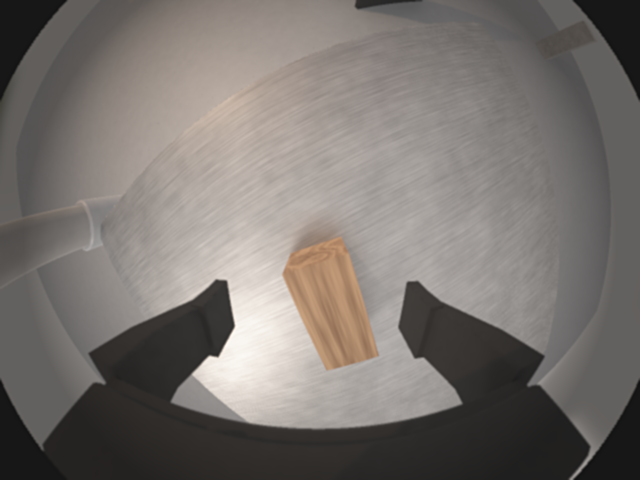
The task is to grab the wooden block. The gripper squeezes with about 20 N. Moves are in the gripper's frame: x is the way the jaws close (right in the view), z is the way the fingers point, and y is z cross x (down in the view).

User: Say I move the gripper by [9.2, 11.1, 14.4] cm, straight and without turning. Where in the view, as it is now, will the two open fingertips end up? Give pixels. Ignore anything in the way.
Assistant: [358, 322] and [414, 318]

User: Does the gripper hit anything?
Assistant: Yes.

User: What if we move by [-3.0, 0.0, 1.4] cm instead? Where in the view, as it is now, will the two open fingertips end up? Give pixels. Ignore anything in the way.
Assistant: [193, 287] and [335, 294]

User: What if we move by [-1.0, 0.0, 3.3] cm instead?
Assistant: [236, 276] and [367, 278]

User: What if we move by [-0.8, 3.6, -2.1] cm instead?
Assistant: [217, 386] and [384, 392]

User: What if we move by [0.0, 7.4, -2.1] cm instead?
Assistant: [248, 425] and [384, 425]

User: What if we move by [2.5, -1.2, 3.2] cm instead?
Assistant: [291, 259] and [423, 259]

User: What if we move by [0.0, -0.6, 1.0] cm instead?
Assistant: [237, 283] and [396, 284]

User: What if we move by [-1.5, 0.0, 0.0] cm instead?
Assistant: [204, 301] and [371, 307]
